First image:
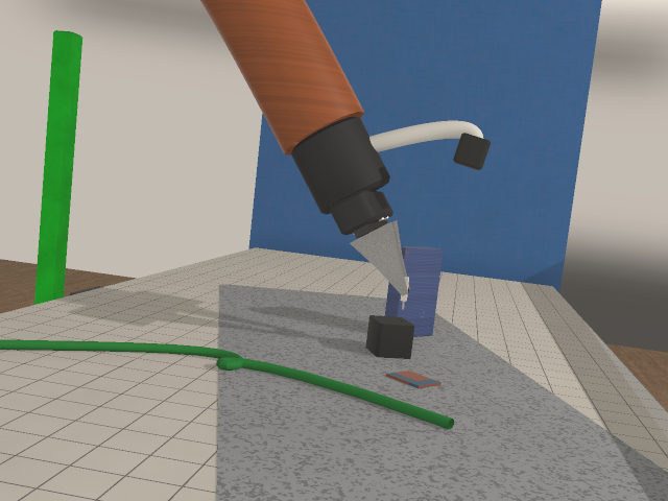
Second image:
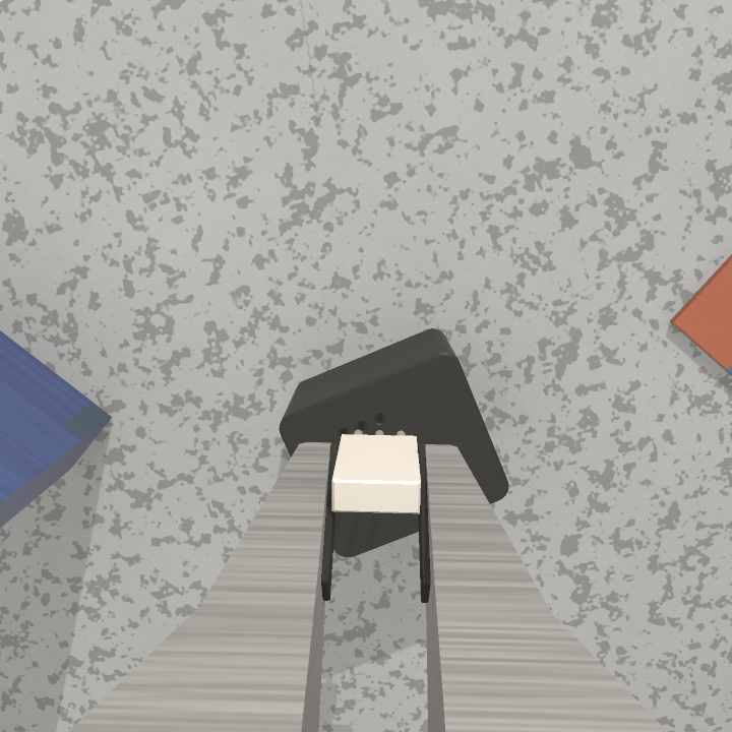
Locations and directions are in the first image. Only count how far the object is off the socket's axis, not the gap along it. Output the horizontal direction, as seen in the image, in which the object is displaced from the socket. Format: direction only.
right
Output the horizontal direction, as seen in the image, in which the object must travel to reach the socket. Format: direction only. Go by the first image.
left
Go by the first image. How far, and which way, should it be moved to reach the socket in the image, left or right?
1.5 mm left
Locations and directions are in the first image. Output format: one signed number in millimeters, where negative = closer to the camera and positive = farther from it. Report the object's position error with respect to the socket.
-3.3
